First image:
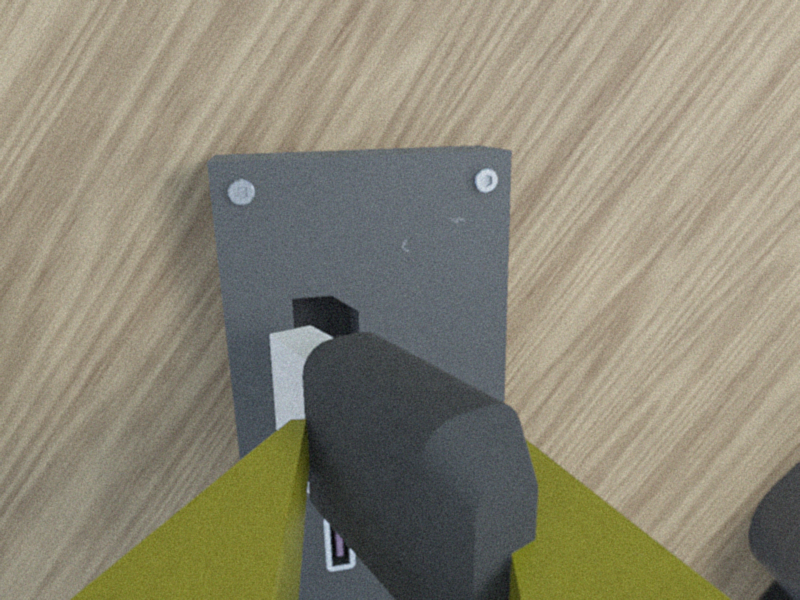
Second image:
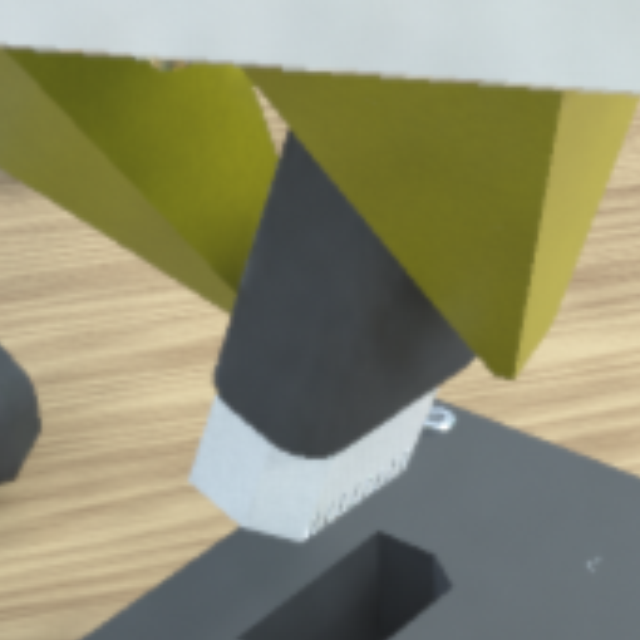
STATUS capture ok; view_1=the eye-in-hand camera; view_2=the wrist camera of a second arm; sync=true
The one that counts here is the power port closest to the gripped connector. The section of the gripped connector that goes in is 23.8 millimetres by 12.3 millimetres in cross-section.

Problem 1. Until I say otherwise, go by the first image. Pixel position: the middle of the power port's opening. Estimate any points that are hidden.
x=328, y=353
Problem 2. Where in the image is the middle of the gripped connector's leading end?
x=306, y=390
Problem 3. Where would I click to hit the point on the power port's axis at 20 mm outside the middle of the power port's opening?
x=339, y=396
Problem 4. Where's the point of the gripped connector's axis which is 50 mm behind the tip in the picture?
x=493, y=541
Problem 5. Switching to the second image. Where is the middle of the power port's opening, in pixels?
x=357, y=604
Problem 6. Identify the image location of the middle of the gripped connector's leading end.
x=309, y=469
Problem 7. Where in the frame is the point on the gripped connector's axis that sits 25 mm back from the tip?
x=376, y=291
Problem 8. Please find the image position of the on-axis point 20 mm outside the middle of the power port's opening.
x=352, y=444
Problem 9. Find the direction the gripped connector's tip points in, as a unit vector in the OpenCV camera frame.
[-0.30, 0.58, 0.76]
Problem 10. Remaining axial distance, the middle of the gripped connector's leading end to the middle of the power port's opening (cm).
1.52 cm
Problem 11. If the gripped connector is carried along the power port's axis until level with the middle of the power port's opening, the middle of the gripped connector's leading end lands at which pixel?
x=314, y=588
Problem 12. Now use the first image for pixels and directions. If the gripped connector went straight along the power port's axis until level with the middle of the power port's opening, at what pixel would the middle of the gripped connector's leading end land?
x=301, y=358
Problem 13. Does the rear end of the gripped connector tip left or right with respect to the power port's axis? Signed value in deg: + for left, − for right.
-21
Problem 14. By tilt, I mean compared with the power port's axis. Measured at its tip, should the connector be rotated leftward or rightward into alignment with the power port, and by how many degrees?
Rightward, 21°
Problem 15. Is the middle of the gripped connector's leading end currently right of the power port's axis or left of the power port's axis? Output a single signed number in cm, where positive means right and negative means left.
-0.54
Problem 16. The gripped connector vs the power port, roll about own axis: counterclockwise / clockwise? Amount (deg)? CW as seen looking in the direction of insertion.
Clockwise, 1 degree
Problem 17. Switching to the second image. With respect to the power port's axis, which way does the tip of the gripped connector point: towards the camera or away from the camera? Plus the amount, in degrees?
Away, 14 degrees
